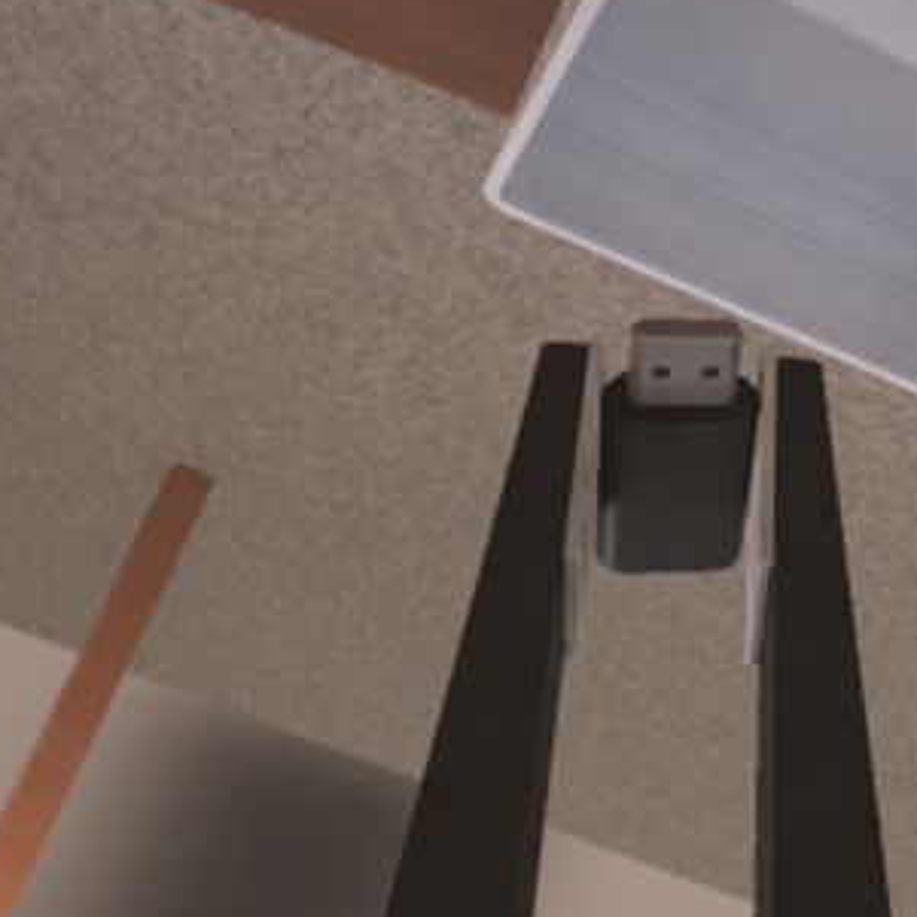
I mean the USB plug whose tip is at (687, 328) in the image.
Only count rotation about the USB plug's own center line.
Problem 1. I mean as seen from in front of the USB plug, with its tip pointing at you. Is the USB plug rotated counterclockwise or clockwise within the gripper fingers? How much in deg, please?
6.0° counterclockwise
